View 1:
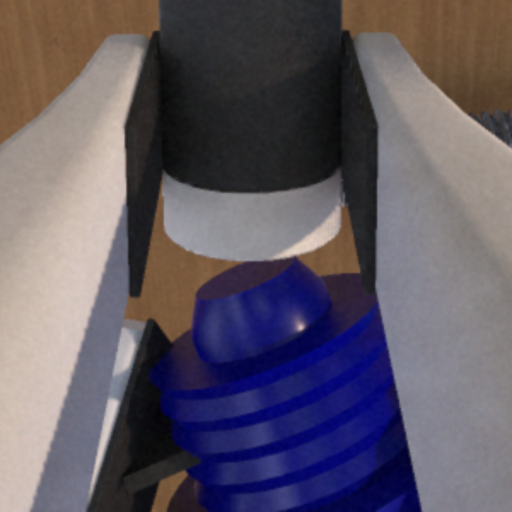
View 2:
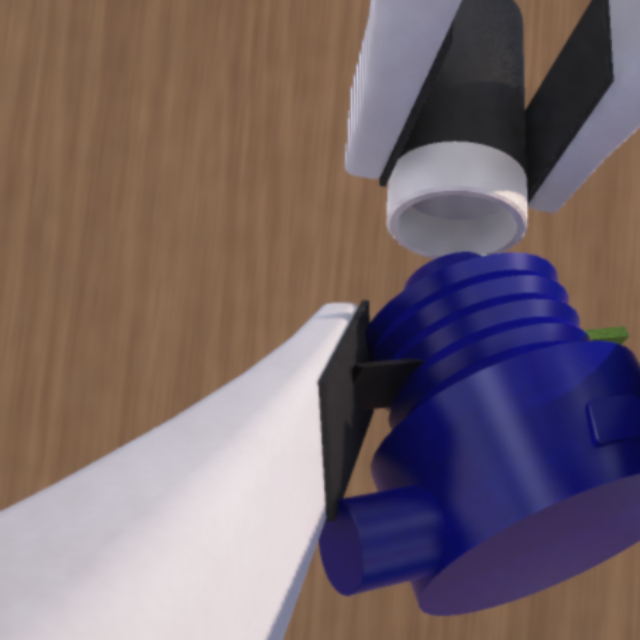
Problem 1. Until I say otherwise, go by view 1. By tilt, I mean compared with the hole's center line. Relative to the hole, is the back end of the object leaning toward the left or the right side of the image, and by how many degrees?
Toward the right side, 20 degrees

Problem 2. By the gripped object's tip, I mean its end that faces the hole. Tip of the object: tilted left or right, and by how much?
Left by 20°

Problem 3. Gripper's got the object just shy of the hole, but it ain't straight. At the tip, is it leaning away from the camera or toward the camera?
Away

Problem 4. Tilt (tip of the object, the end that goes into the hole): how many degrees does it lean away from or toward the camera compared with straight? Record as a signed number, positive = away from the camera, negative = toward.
9°

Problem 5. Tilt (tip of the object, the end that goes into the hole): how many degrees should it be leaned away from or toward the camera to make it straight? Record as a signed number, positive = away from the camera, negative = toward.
-9°

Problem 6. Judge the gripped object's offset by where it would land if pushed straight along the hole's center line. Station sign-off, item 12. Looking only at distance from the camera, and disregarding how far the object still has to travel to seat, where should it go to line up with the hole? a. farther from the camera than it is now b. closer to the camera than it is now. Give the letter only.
b

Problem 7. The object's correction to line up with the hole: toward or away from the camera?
Toward

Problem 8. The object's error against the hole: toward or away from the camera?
Away

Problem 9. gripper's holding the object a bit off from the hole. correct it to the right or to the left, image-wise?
to the right

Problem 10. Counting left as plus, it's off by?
1 mm

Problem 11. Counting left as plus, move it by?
-1 mm
